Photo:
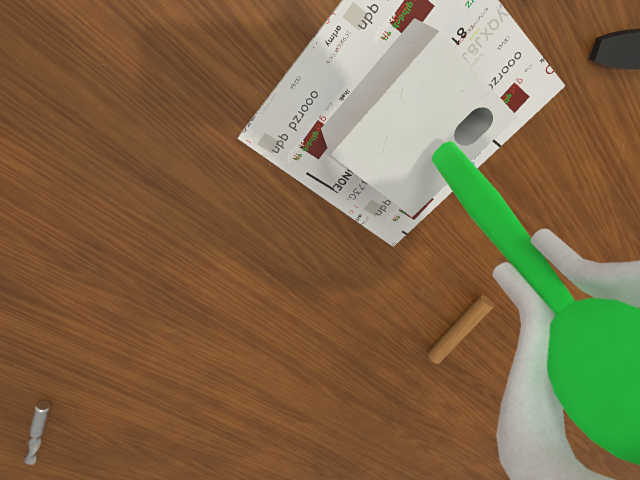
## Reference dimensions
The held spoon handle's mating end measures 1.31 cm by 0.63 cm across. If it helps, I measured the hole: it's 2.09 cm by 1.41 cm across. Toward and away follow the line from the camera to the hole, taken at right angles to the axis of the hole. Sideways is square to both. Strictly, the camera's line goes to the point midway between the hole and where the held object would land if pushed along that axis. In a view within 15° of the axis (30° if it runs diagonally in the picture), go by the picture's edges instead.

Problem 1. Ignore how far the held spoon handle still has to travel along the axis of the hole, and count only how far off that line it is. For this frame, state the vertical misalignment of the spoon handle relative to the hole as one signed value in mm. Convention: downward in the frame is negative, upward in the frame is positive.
-17.6 mm
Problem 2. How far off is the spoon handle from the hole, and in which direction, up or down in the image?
17.6 mm down
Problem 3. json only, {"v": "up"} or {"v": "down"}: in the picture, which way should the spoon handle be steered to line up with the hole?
{"v": "up"}
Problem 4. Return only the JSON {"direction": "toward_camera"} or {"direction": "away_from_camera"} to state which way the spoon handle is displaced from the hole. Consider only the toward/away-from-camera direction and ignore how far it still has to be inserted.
{"direction": "toward_camera"}
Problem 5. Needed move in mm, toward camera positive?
-9.1 mm
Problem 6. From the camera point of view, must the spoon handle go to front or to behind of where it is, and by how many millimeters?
To behind, 9.1 mm
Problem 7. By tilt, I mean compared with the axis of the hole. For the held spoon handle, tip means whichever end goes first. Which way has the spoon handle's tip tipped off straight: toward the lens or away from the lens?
Away from the lens, by 5°.
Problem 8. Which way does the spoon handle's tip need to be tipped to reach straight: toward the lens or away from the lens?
Toward the lens, by 5°.
